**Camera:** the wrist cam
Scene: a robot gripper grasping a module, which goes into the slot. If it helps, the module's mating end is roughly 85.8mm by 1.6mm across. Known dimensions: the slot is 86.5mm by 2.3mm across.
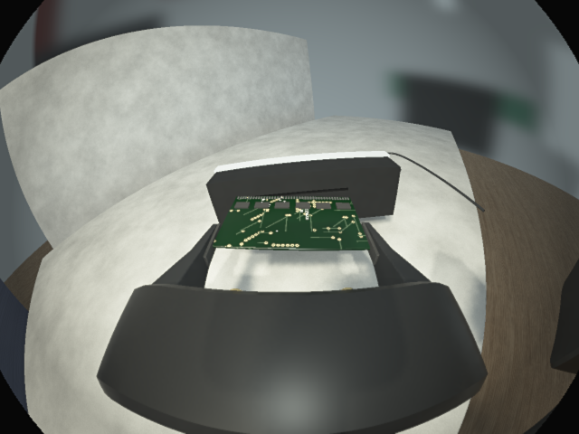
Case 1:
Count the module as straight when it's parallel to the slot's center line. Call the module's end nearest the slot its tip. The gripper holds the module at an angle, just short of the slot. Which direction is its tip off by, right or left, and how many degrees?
Right, 2 degrees
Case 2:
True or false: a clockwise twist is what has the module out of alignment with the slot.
True
